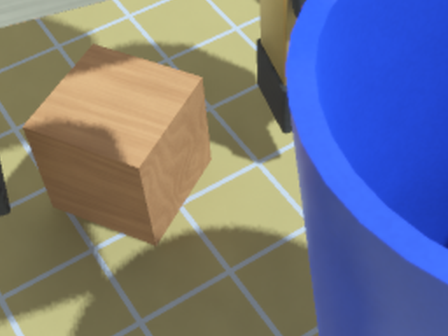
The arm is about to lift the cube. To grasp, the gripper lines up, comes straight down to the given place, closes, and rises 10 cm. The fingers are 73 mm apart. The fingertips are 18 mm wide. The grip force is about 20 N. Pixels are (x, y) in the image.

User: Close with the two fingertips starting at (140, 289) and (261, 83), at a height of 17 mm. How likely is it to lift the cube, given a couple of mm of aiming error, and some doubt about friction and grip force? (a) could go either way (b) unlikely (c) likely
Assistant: a
